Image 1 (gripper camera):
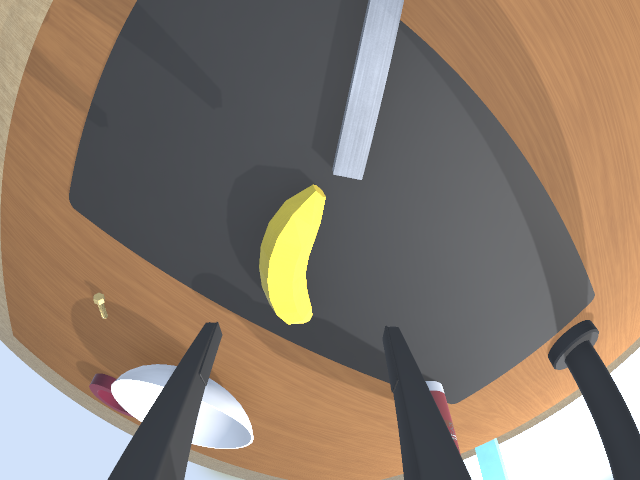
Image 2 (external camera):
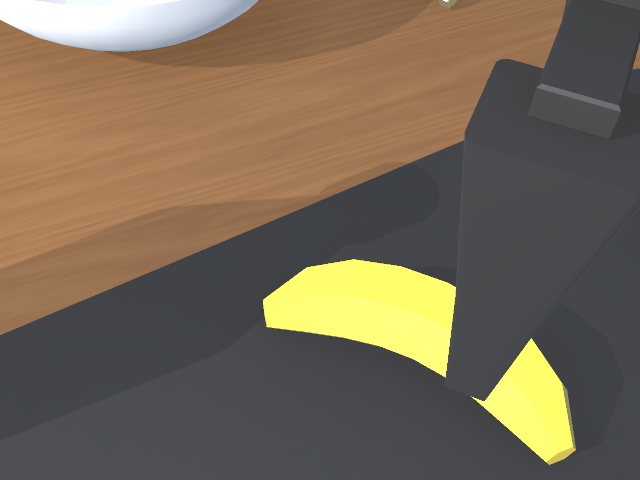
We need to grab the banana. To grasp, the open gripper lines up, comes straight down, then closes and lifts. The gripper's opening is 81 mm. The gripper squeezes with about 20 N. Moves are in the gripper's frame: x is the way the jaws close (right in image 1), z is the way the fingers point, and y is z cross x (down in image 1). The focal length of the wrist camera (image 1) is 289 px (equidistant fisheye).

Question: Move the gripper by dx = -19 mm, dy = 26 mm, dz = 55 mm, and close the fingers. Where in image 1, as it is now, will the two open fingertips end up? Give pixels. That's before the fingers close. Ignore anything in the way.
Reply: (224, 294) and (338, 297)

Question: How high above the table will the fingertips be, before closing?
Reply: 36 mm

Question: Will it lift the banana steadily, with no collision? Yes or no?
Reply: No

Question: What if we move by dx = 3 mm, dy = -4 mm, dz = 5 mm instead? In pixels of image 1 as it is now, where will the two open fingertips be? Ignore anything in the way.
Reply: (227, 316) and (389, 319)

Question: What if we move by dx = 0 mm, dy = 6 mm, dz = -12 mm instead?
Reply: (217, 352) and (385, 357)
